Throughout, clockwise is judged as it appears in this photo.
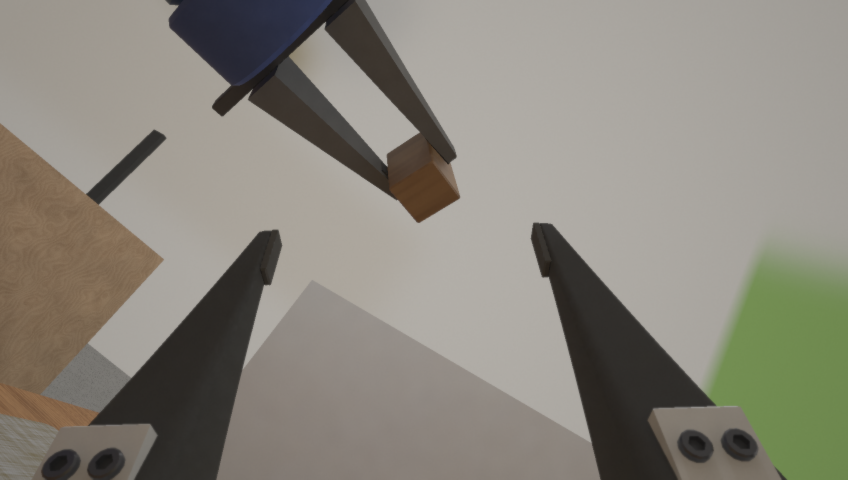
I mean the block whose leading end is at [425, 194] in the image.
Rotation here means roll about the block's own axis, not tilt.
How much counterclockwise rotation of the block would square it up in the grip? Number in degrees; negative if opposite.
5
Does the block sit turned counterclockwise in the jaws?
No
